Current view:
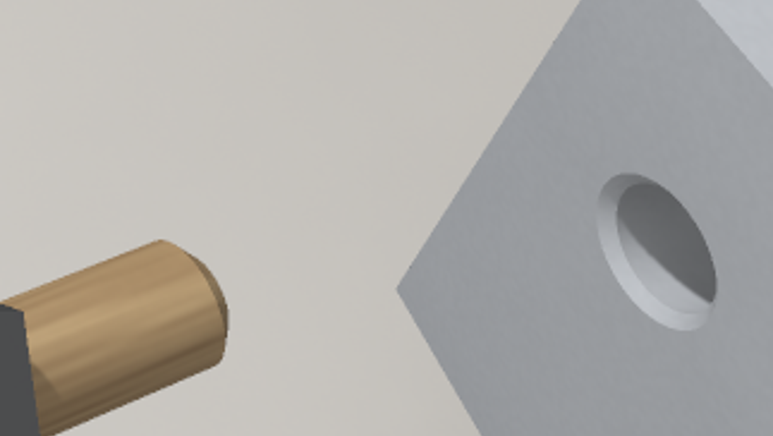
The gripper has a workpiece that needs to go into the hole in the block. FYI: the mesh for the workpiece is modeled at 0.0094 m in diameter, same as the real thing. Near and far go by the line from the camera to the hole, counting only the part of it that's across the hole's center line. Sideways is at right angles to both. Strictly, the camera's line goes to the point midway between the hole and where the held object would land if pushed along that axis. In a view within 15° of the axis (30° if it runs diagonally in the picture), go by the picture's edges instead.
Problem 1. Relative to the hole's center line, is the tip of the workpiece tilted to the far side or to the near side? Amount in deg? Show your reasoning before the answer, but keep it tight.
If it were straight, the workpiece would be seen about 69° from end-on
It's seen about 62° from end-on
Its tail end leans 69 - 62 = 7° to the near side, so its tip points to the far side
So: far side, 7°
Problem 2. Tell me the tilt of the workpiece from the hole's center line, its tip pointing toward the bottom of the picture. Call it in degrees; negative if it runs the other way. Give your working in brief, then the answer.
Tip at (201, 295)
10 mm back along its center line: (86, 343)
If it were straight, that would be at (74, 327)
The difference has a component of 18.3 px toward the bottom of the picture
At about 14.96 px/mm, that's 18.3 / 14.96 = 1.2 mm
Its tail end leans asin(1.2 / 10) = 7° that way, so its tip points toward the top of the picture
So: -7
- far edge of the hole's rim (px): (614, 259)
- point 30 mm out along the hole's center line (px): (297, 342)
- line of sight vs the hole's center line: 55°
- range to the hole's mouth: 13.6 cm
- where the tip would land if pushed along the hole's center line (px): (637, 186)
